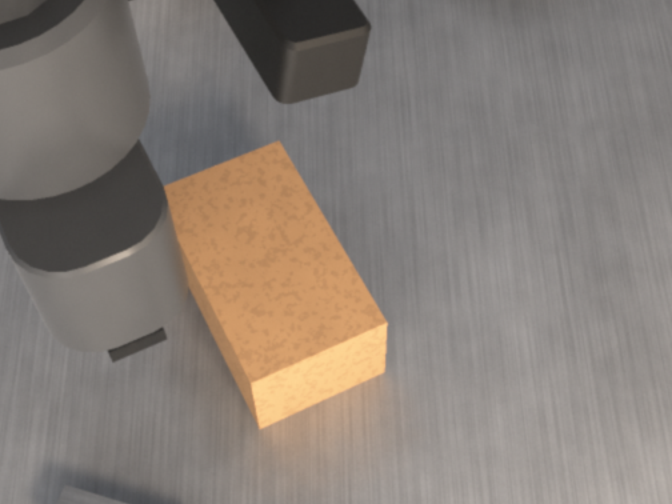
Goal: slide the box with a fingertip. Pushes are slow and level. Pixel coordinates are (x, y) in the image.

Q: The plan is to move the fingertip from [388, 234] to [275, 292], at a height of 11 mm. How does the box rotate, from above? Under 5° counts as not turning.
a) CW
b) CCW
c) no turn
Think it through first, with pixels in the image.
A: In the image, it goes mostly left.
The center of mass is at [269, 281]. Projected to the push's height, it's at [271, 293].
The push's line passes through the center of mass.
Pushing left, through the center of mass, slides it with almost no turn.
Answer: c
